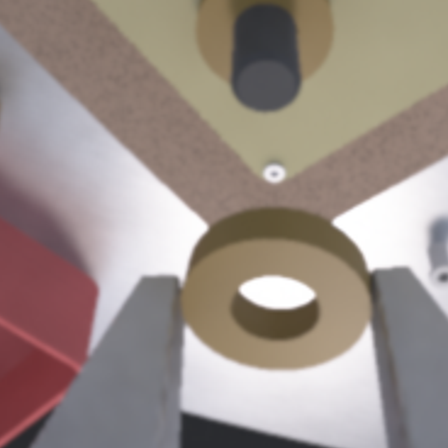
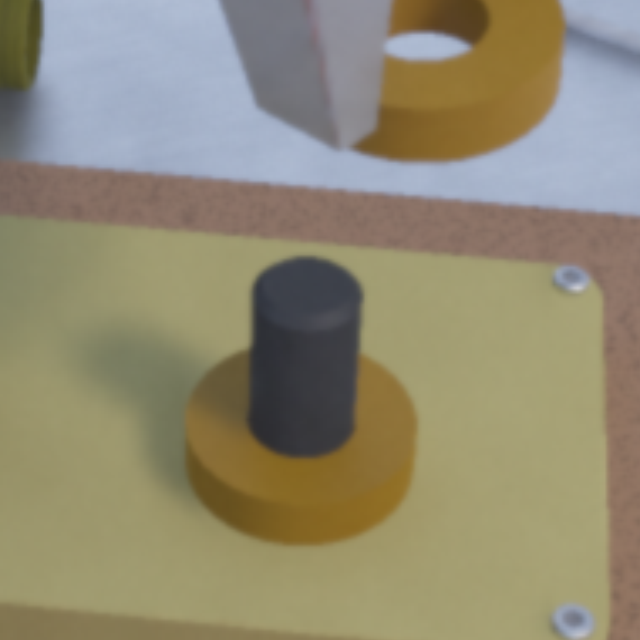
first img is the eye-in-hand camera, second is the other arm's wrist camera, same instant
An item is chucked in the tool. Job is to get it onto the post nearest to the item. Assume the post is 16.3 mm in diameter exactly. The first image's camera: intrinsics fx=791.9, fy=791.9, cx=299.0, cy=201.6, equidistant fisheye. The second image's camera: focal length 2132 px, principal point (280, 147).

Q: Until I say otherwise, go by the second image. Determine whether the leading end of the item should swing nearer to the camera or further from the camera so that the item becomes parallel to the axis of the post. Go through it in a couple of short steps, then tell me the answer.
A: If it were straight, the item would be seen about 55° from end-on
It's seen about 51° from end-on
Its rear end leans 55 - 51 = 4° nearer to the camera, so its leading end points further from the camera
Answer: nearer
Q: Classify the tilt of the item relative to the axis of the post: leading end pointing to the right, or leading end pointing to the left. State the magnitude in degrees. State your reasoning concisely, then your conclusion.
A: Leading end at (422, 74)
10 mm back along its center line: (423, 12)
If it were straight, that would be at (428, 9)
The difference has a component of 4.4 px to the left
At about 7.99 px/mm, that's 4.4 / 7.99 = 0.6 mm
Its rear end leans asin(0.6 / 10) = 3° that way, so its leading end points to the right
Answer: right, 3°
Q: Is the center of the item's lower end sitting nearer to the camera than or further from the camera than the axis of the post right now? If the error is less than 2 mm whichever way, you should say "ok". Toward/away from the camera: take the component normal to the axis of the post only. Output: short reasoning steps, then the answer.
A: The second image: leading end at (422, 74), post at (307, 285)
The first image: leading end at (278, 277), post at (266, 85)
Let g be the gap along the axis, d the offset away from the second image's camera, and s the offset to the right in the second image
s ≈ 13.7 mm
In the second image it looks 27.7 mm out along the axis: 0.75 g + 0.66 d - 0.02 s = 27.7
In the first image it looks 36.6 mm out along the axis: 0.5 g - 0.52 d + 0.69 s = 36.6
Solving: g = 45.1 mm, d = -8.9 mm
Answer: nearer
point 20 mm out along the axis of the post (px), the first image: (267, 135)
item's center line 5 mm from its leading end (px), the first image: (276, 295)
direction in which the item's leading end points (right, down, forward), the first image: [0.04, -0.62, 0.78]
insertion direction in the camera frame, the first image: [-0.05, -0.62, 0.78]
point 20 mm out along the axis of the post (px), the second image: (312, 176)
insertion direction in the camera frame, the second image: [-0.03, 0.79, 0.61]
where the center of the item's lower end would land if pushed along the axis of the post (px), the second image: (400, 332)
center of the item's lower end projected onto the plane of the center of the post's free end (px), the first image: (273, 145)
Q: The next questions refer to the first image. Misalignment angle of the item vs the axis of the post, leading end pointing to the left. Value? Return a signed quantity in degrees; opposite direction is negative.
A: -5
